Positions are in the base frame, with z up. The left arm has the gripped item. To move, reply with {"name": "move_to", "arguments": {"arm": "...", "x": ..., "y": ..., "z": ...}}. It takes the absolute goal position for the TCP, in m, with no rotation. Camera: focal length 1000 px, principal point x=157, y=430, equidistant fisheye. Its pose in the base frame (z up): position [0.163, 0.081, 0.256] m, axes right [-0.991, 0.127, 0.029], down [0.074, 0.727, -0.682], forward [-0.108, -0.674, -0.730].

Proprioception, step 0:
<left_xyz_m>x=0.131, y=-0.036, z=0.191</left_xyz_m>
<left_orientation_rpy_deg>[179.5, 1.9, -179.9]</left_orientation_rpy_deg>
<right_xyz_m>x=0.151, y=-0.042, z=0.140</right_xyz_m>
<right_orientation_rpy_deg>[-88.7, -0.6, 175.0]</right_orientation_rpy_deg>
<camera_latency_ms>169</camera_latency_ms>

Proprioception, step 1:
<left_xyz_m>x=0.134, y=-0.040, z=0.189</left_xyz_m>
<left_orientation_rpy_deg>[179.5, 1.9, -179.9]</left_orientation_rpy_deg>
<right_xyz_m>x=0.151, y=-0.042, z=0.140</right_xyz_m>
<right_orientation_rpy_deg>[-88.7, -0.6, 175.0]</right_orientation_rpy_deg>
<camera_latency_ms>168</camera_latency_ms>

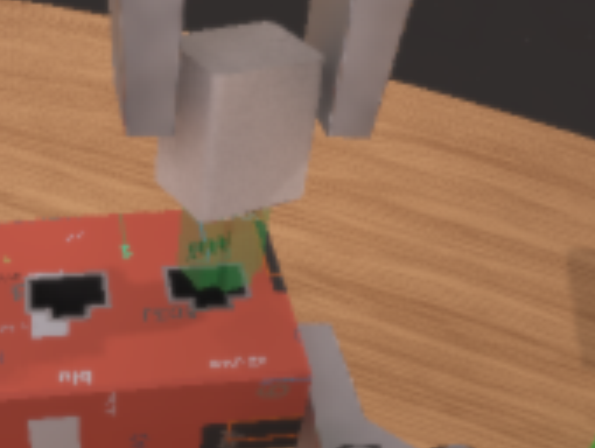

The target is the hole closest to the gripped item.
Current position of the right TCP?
x=0.151, y=-0.042, z=0.140
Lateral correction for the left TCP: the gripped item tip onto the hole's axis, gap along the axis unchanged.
{"name": "move_to", "arguments": {"arm": "left", "x": 0.135, "y": -0.043, "z": 0.189}}
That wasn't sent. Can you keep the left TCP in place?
{"name": "move_to", "arguments": {"arm": "left", "x": 0.134, "y": -0.040, "z": 0.189}}
